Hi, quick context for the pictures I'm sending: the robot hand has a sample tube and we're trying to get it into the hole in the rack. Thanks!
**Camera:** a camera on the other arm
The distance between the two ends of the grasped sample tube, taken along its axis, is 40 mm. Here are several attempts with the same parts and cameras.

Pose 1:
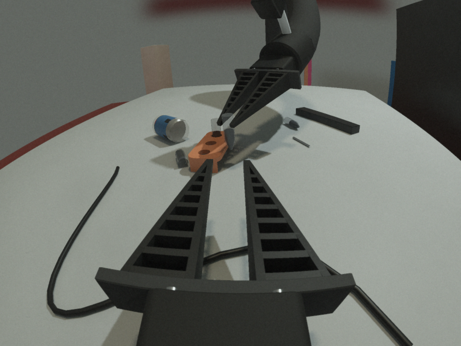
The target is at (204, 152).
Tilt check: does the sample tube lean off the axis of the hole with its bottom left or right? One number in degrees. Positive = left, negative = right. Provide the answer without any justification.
-2
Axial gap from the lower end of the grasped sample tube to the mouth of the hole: 1.5 mm

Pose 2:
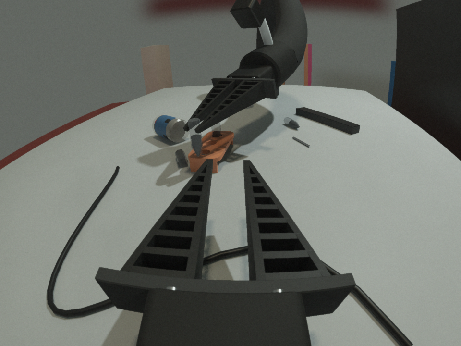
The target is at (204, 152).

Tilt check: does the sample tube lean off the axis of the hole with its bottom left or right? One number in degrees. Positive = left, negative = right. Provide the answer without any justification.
0
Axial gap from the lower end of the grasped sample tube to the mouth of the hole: 1.3 mm

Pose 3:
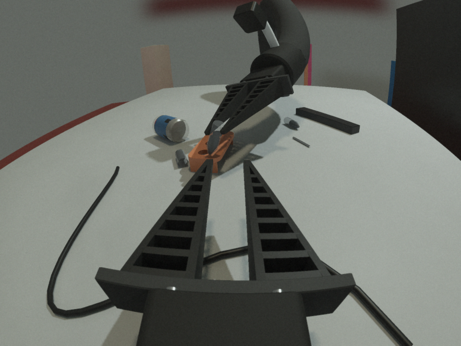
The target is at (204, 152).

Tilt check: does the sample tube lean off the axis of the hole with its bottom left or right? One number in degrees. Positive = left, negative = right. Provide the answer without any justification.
18
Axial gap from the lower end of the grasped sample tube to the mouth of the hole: 0.8 mm

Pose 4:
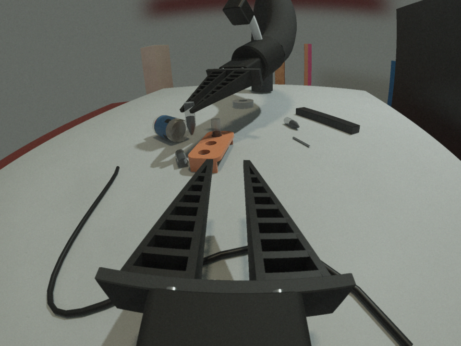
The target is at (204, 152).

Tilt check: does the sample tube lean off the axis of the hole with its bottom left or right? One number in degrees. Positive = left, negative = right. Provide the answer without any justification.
1
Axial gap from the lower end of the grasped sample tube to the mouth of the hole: 11.3 mm

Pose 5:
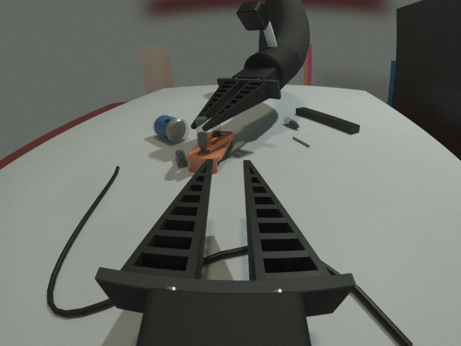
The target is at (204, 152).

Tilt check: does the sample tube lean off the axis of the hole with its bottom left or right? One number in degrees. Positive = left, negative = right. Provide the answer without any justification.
3
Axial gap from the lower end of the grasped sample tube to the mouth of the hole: 0.2 mm

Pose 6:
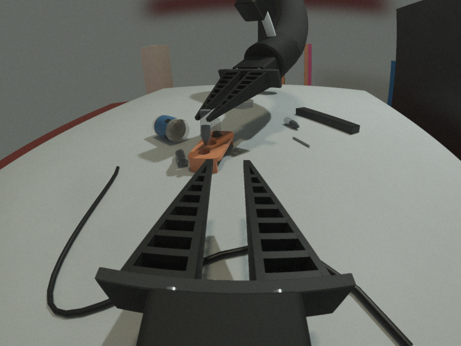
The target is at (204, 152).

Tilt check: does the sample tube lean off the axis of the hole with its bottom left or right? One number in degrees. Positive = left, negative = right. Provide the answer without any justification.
6
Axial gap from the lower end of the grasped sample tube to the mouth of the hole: 6.2 mm

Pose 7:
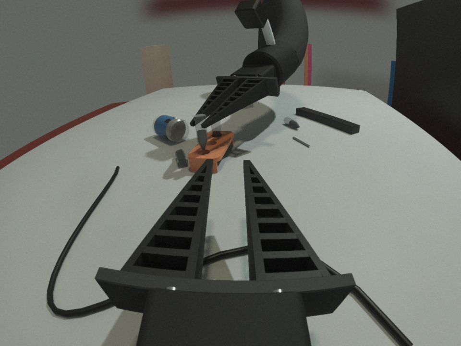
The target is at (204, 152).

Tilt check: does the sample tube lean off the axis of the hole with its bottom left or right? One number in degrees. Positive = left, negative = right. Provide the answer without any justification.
0
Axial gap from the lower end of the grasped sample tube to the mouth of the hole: 2.0 mm
